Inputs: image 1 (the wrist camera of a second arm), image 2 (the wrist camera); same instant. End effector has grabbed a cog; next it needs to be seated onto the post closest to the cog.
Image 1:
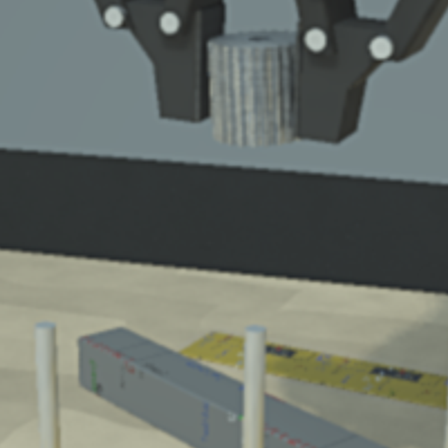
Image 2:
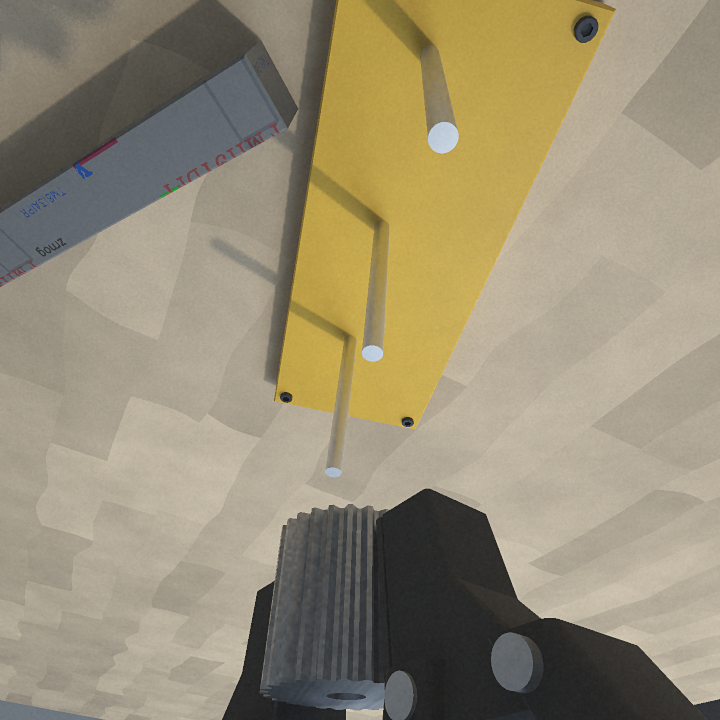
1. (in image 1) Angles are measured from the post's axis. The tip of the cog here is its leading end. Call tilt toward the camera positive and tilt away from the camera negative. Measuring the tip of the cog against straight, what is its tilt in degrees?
-4°

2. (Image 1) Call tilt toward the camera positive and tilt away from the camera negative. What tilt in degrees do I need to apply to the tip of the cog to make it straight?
+4°

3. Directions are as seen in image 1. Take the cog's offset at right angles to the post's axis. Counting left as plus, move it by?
1 mm

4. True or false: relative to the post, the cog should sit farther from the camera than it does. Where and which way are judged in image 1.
False

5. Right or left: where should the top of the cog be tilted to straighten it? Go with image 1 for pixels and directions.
right

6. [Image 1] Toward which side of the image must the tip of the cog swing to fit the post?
Left
